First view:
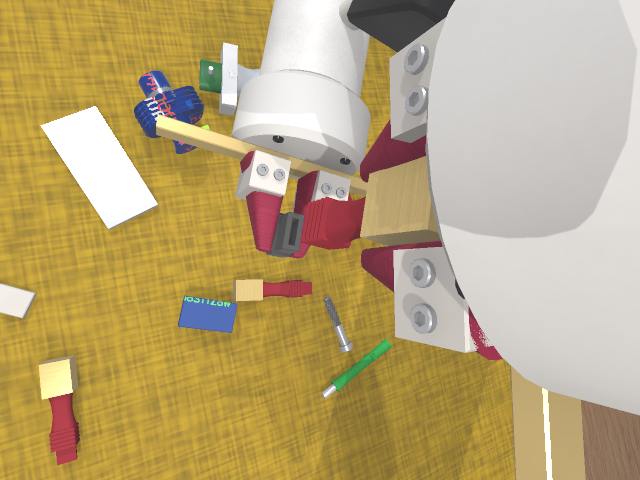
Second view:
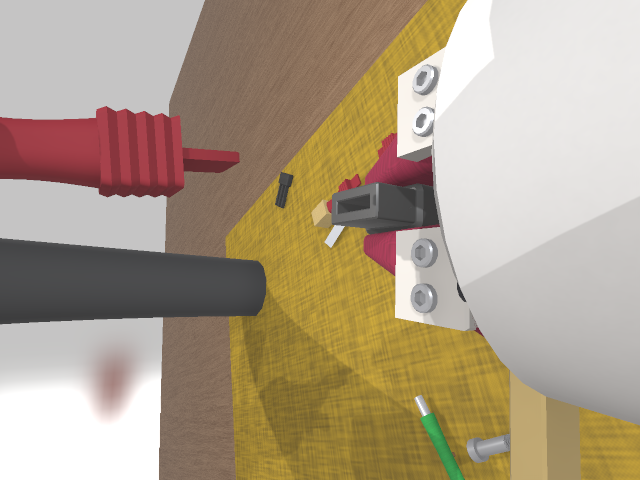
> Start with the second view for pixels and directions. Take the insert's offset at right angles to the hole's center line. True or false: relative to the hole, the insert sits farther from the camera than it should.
True
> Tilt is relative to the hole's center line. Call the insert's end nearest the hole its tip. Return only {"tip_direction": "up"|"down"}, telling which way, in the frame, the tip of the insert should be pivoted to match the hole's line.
{"tip_direction": "down"}
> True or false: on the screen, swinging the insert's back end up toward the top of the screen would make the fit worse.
False
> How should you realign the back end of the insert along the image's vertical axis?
Tilt it up
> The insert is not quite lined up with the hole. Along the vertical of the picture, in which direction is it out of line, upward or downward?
Upward
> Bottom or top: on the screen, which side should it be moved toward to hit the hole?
bottom
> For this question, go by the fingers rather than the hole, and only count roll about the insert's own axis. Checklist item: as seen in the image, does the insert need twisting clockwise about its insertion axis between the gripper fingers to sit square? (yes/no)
No
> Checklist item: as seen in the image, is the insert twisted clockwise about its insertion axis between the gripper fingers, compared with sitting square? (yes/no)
Yes
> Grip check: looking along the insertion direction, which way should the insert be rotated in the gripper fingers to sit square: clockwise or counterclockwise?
Counterclockwise
